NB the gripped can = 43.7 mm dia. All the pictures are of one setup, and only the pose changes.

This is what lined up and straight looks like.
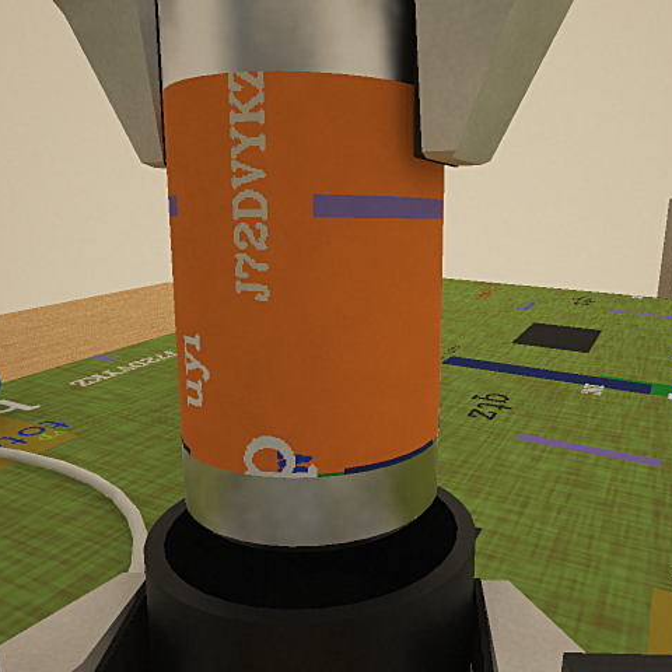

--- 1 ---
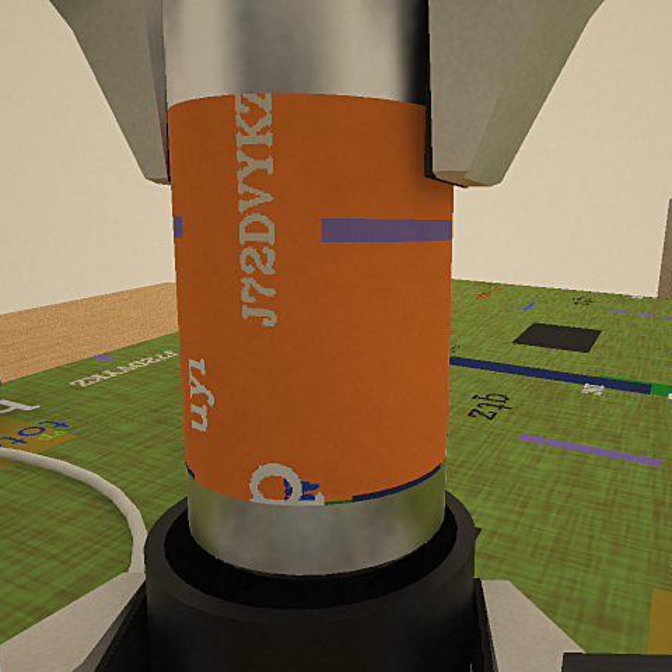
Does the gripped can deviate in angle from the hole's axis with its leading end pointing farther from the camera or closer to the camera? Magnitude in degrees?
0°

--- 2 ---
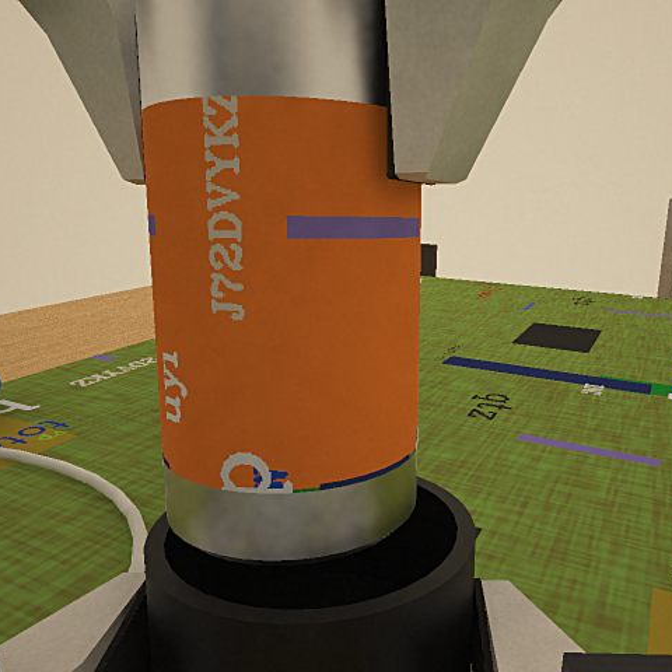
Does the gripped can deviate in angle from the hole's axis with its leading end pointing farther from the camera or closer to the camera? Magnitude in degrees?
0°
